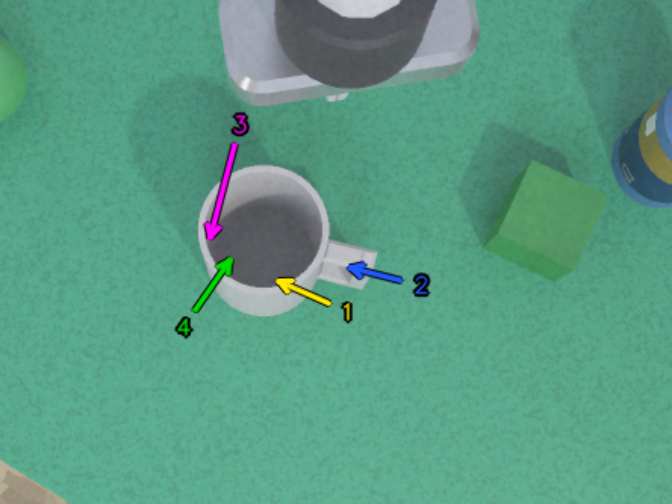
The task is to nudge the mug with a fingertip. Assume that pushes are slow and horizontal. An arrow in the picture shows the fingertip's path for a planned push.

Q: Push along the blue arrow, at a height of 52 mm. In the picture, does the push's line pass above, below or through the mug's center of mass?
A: Through it

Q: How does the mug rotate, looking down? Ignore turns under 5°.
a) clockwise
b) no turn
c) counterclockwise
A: b
